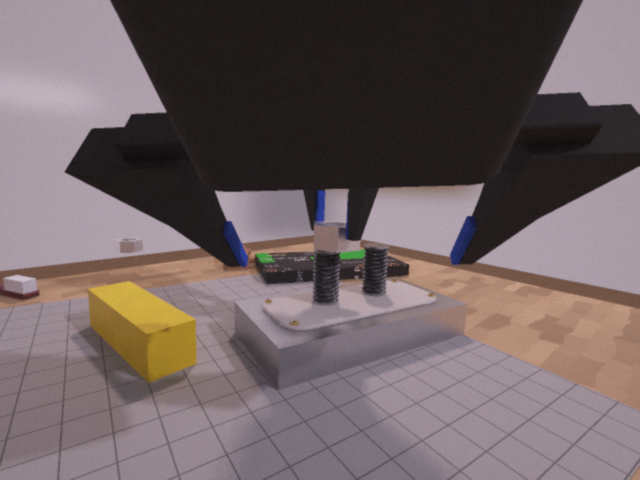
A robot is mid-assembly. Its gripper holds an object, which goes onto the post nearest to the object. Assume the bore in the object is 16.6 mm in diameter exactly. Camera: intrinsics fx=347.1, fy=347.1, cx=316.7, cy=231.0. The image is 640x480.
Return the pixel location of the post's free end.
(327, 249)

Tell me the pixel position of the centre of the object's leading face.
(335, 247)

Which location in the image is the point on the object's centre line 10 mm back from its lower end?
(336, 230)

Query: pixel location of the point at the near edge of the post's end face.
(327, 252)

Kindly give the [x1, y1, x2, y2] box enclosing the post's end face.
[315, 247, 339, 252]

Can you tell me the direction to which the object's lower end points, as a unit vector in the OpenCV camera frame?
[-0.03, 0.99, 0.15]

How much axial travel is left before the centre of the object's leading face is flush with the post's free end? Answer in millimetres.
2 mm

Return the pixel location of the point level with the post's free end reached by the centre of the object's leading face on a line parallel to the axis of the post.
(335, 250)

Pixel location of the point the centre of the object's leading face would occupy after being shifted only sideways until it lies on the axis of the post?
(327, 246)

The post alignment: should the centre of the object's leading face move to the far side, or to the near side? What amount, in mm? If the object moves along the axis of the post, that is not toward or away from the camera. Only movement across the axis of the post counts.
Can't tell exactly from this view: somewhere between 9 mm to the near side and 3 mm to the far side. I'd look again from closer, or from another side.

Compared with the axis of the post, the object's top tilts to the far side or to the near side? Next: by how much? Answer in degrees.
0 degrees

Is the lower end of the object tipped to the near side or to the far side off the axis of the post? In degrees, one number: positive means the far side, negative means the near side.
0
